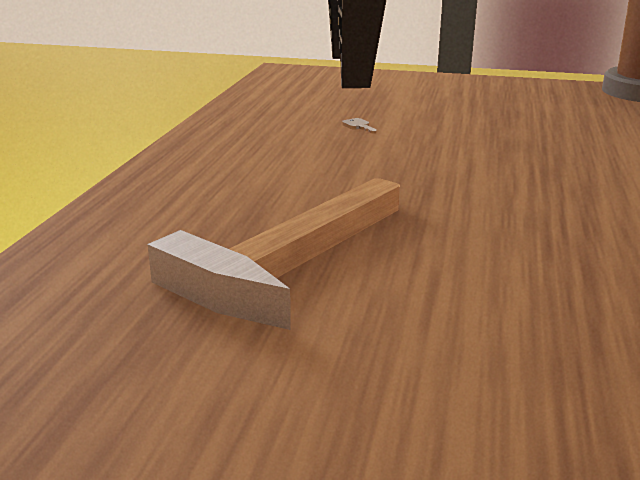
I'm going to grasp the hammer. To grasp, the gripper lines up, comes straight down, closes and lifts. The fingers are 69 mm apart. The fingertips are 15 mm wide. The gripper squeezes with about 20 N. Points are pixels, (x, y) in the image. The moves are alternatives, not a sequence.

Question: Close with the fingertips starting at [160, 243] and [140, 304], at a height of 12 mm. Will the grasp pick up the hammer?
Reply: No.

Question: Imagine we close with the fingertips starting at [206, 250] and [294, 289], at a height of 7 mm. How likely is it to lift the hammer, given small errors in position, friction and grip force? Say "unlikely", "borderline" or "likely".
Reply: likely

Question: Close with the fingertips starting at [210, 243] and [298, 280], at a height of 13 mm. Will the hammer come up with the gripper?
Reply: Yes
